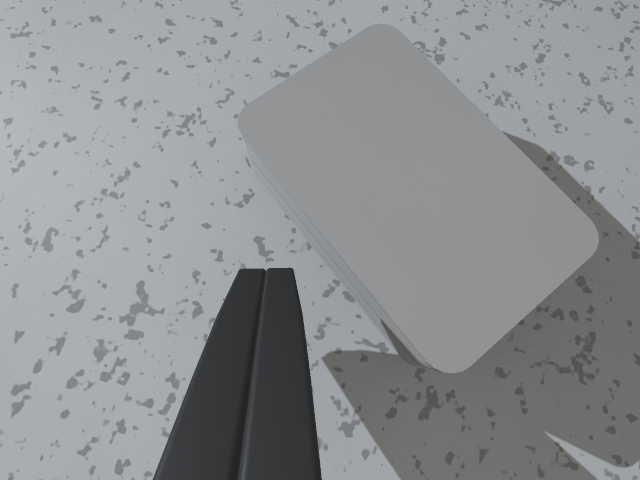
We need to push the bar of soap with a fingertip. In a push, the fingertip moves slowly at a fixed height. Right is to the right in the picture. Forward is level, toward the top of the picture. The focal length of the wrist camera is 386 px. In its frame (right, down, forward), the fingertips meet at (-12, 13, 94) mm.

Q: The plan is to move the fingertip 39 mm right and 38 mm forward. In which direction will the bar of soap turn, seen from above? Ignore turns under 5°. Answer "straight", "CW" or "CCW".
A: CW

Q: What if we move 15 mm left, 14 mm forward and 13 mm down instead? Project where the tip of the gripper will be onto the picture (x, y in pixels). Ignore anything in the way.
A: (221, 250)
